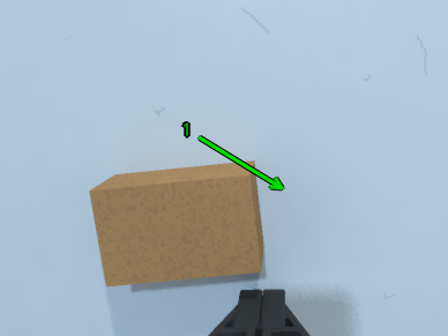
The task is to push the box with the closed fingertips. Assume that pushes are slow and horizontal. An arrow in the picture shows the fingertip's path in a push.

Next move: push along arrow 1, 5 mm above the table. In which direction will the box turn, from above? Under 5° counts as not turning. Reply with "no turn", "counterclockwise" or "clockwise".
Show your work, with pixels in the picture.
The push goes from (200, 138) to (281, 187).
In the picture, it goes mostly right.
The center of mass is at (184, 220). Projected to the push's height, it's at (188, 214).
The push's line passes above the center of mass.
Pushing right, above the center of mass, turns it clockwise.
Answer: clockwise
